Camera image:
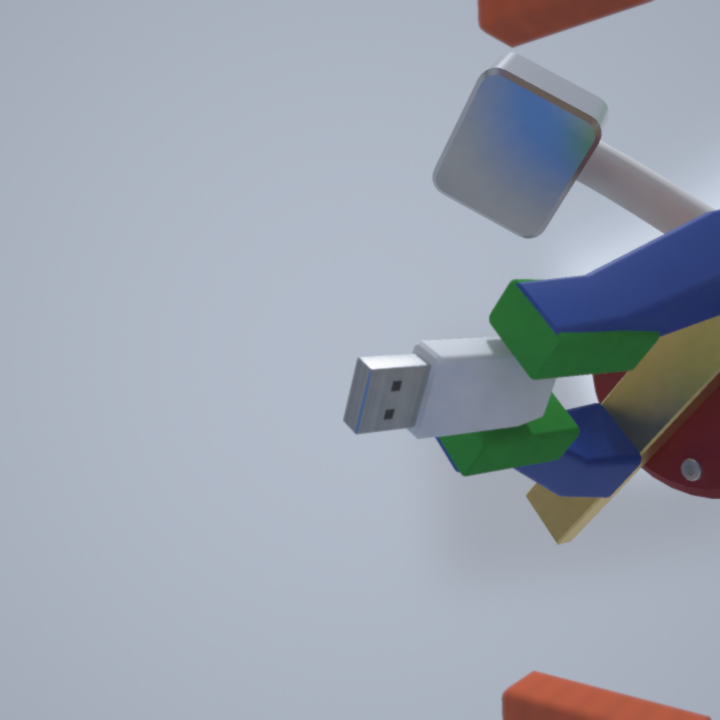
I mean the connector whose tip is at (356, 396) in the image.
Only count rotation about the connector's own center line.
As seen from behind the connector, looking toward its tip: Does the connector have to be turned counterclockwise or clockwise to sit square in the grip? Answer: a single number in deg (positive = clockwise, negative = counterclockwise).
-18
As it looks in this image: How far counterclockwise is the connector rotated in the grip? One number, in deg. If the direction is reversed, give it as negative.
+18
